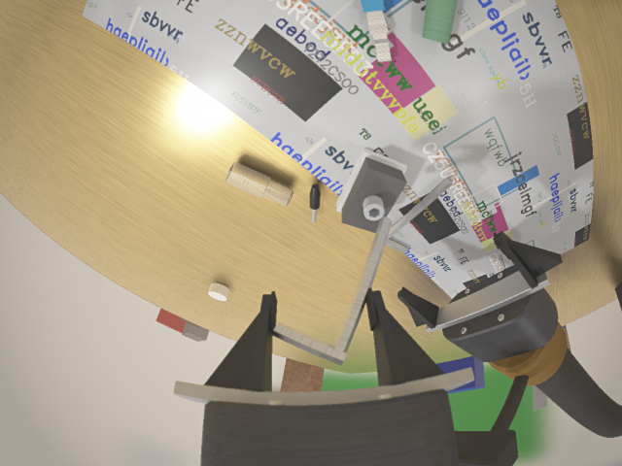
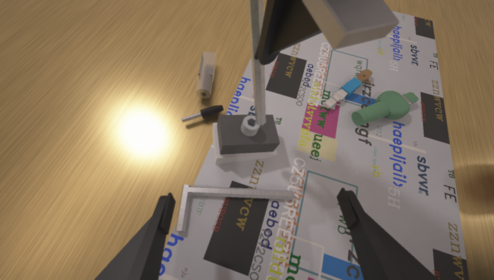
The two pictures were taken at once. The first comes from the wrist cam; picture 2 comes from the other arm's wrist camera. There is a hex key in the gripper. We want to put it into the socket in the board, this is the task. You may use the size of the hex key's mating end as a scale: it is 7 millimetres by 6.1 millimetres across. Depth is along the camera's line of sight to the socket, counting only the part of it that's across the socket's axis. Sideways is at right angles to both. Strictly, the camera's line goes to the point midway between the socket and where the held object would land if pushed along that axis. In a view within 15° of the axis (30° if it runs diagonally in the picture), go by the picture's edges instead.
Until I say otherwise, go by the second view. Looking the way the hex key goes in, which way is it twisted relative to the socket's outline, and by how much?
Counterclockwise, 11°

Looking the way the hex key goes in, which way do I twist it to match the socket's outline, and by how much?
Clockwise, 11°

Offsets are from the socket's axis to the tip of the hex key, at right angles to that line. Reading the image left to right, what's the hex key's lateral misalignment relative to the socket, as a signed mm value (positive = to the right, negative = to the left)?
+6 mm

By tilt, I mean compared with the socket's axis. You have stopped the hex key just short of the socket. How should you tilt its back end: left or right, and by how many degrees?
Right, 21°

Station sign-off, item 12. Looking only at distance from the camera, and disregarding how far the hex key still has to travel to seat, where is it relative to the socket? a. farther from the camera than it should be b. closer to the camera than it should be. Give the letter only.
b

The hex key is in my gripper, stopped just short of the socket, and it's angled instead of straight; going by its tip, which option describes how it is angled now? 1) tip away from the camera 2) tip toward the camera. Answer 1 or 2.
2

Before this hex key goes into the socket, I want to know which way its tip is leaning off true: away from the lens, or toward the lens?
Toward the lens

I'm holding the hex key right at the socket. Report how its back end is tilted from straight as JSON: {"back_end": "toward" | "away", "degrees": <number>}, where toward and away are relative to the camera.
{"back_end": "away", "degrees": 5}
